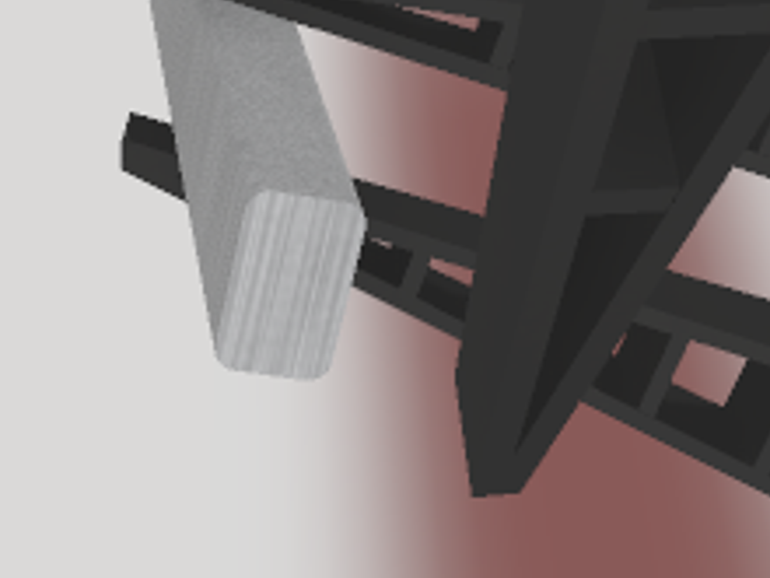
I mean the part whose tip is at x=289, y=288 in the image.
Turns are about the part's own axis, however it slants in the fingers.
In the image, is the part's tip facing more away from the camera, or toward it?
toward

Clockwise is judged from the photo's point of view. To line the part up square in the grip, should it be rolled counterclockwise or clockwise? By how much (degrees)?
clockwise, 7 degrees

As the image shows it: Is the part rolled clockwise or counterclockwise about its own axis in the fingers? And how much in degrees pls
counterclockwise, 7 degrees

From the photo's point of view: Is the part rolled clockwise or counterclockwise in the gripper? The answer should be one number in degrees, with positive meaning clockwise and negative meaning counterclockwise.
-7

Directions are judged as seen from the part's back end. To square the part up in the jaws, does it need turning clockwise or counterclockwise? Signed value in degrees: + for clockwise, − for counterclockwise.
-7
